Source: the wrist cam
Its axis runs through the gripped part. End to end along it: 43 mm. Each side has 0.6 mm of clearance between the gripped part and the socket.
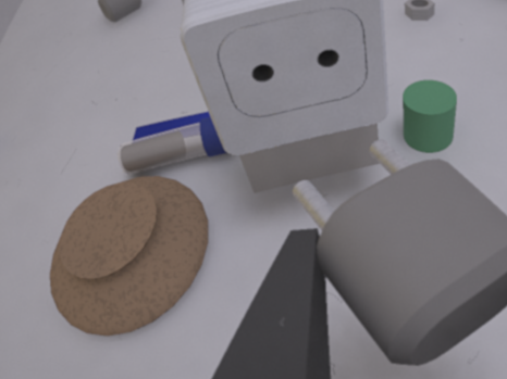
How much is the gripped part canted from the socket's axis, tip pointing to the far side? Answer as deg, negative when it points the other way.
+1.8
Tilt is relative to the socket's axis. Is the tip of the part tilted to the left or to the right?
The tip is tilted to the left.
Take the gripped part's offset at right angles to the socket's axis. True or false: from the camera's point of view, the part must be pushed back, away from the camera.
True
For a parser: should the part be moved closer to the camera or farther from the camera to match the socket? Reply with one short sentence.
It should be moved farther from the camera.
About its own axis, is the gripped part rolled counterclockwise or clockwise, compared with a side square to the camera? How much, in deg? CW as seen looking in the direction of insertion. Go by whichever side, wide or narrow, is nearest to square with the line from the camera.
22.4° clockwise
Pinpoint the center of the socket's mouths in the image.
(295, 65)
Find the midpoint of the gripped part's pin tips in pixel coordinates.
(339, 166)
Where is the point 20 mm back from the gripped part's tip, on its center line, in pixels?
(395, 226)
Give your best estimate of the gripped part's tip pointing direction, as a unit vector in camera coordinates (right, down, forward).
[-0.55, -0.66, 0.51]
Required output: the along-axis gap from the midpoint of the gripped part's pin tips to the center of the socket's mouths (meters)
0.0464
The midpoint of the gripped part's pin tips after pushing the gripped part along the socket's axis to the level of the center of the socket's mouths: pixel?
(306, 49)
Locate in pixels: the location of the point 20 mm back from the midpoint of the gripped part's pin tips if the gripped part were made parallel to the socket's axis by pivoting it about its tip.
(360, 243)
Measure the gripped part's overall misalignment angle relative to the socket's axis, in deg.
20.8
